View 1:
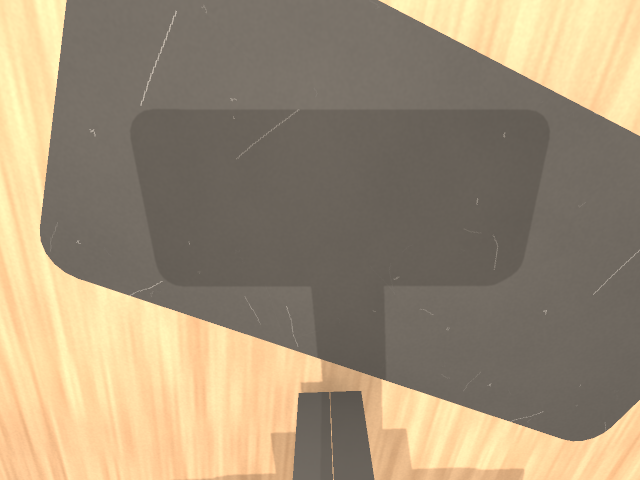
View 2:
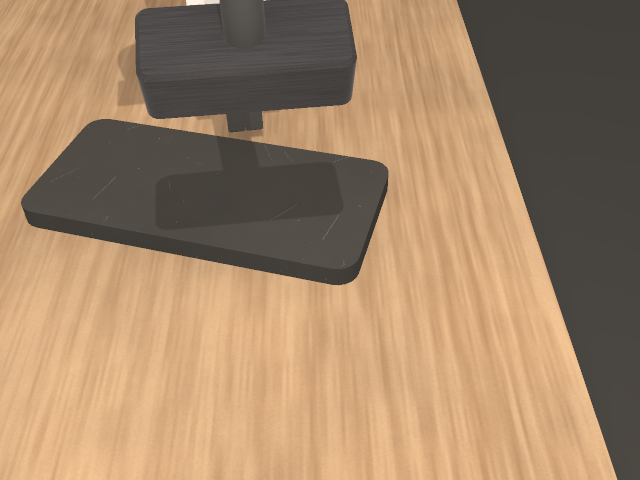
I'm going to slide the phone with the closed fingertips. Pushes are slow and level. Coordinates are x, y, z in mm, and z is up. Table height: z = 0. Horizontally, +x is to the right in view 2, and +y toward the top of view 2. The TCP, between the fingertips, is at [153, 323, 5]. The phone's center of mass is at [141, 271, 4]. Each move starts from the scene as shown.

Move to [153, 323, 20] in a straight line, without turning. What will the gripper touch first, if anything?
Nothing

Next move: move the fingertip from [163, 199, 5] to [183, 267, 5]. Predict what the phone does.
It slides, and turns counterclockwise by about 30° (seen from above).

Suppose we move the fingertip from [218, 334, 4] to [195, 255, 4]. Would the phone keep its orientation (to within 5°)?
No
